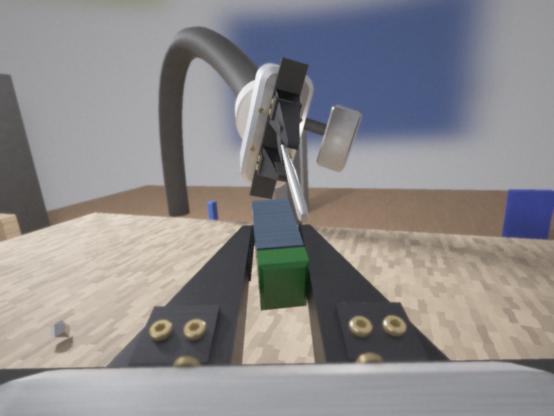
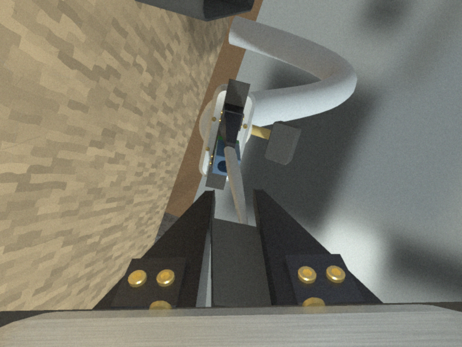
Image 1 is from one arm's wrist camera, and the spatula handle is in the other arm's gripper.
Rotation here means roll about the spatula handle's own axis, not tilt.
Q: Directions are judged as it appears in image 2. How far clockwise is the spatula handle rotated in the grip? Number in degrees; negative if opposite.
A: 19.1

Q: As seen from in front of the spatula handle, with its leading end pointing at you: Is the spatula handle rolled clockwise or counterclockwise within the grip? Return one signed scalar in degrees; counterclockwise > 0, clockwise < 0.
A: 19.1

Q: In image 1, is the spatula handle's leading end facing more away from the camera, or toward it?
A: toward

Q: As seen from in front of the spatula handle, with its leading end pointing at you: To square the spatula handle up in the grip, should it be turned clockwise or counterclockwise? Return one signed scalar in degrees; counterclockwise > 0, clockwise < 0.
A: -19.1
